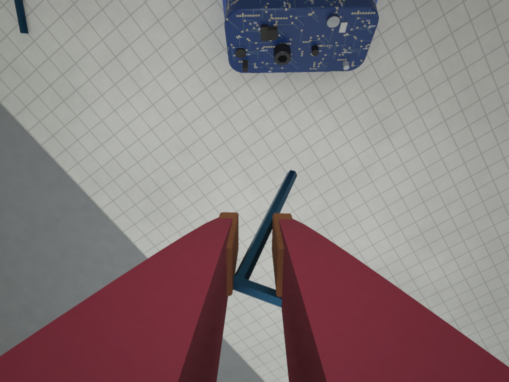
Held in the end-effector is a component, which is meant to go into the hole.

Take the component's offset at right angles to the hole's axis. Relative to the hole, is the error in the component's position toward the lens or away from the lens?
Away from the lens

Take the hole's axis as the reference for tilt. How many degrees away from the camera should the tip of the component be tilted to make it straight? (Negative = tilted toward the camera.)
-30°

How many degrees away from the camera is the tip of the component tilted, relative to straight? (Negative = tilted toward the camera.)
30°

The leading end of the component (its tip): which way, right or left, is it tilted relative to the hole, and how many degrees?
Right, 17°

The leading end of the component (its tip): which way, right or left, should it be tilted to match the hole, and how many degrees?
Left, 17°

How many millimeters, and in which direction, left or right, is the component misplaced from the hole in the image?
1.9 mm, right
